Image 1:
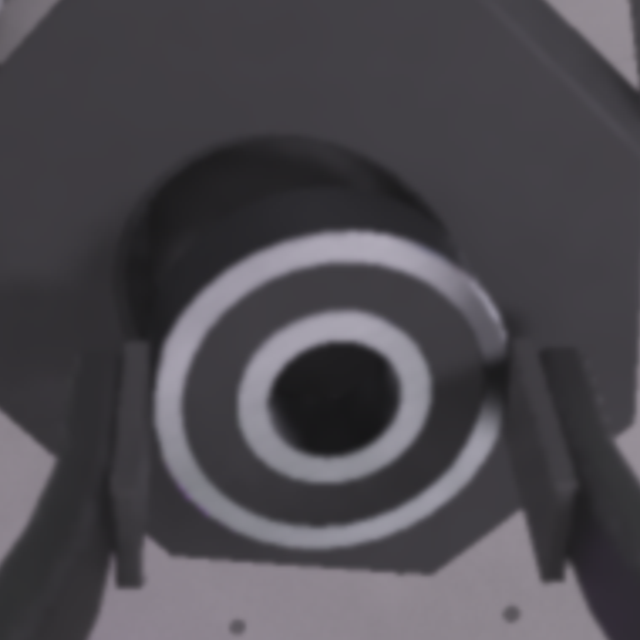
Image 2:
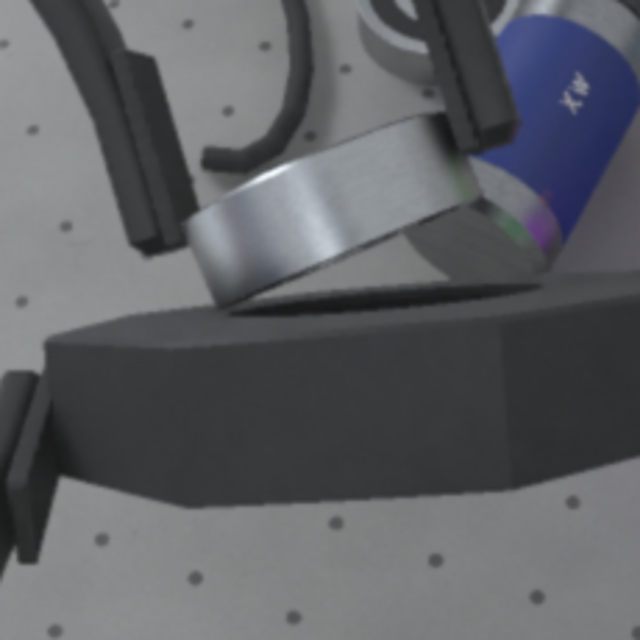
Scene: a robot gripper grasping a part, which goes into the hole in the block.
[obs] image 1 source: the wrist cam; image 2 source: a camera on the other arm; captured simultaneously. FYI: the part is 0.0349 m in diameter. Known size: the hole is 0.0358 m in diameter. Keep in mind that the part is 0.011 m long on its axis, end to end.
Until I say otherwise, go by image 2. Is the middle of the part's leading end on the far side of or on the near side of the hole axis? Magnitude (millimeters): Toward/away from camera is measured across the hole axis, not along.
2.2 mm to the far side

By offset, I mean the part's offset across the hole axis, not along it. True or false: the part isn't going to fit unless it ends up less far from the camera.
True

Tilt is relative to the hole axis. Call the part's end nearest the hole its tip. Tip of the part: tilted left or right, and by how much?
Right by 18°

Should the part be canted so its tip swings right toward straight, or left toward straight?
Left

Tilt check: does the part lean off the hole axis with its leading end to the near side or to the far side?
near side

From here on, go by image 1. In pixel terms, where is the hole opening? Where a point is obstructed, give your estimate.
(288, 302)

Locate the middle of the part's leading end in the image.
(316, 345)

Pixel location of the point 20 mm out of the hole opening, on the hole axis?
(250, 401)

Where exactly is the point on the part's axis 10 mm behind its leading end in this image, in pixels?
(333, 394)

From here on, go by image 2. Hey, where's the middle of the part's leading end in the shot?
(350, 253)

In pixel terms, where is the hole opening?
(385, 299)

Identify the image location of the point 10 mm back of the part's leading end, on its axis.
(317, 176)

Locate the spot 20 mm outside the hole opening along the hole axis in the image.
(370, 131)

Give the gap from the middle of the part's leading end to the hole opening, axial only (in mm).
5.8

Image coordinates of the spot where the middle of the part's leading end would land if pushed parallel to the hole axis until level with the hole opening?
(355, 301)

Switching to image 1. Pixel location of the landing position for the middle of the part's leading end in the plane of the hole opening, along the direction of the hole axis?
(326, 318)

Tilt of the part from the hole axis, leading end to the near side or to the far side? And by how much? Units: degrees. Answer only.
6° to the far side

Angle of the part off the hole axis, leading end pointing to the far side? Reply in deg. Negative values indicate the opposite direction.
6
